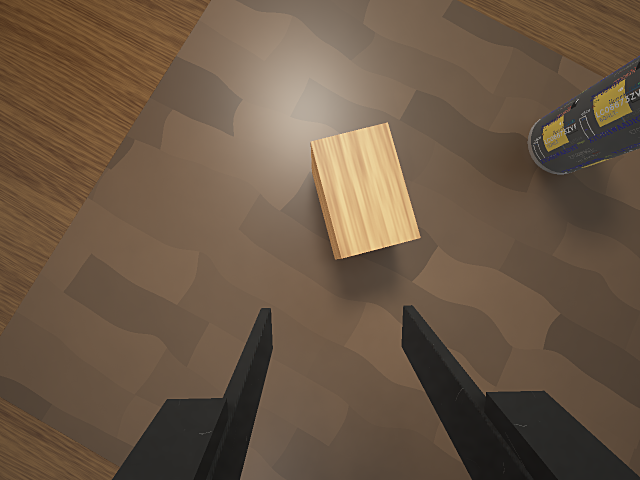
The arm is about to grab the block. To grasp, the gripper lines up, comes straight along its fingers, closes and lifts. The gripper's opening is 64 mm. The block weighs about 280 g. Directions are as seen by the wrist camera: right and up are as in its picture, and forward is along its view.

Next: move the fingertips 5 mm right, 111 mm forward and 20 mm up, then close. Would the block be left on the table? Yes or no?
Yes
